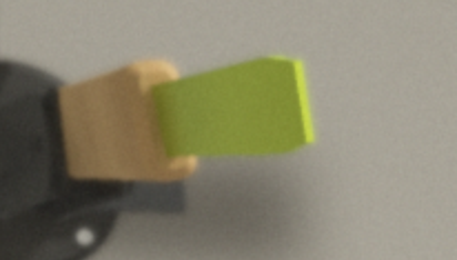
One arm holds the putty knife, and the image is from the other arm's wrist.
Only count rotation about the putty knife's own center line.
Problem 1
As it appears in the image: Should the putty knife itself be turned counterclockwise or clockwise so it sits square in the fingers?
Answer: Clockwise
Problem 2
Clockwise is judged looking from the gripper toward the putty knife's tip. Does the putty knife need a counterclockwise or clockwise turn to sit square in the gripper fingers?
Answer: Counterclockwise
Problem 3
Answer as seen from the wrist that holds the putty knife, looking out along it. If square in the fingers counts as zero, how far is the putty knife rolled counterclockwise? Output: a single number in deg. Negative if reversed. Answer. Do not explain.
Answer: -9
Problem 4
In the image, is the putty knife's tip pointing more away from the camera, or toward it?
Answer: Toward
